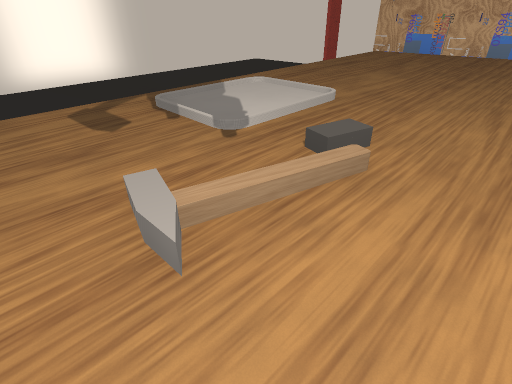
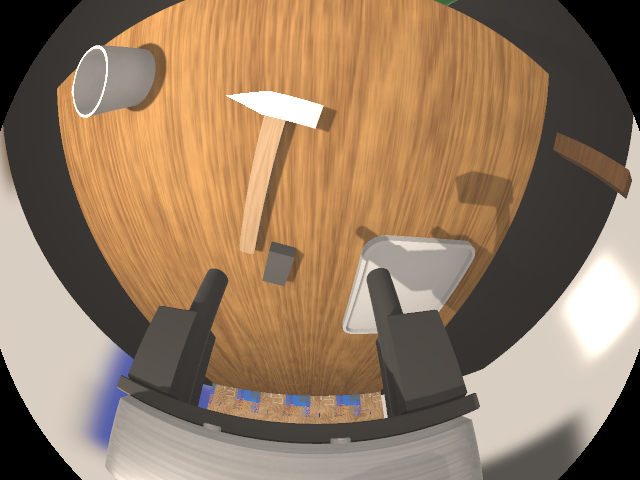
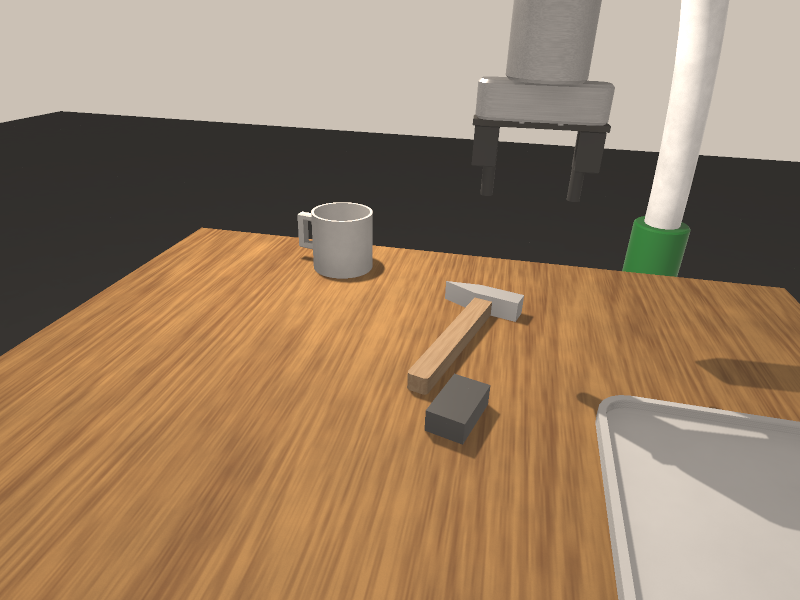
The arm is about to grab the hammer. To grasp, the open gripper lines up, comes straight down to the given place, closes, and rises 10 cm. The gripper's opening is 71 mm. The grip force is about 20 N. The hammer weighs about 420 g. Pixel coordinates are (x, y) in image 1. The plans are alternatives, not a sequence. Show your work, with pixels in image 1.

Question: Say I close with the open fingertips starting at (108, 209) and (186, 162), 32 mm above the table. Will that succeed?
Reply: Way in: clear.
Between the pads: nothing. They close 7 mm short of it.
Answer: No.

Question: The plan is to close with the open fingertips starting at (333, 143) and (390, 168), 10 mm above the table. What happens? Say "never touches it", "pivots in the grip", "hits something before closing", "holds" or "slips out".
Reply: Way in: a finger hits the block at (326, 132).
Answer: hits something before closing
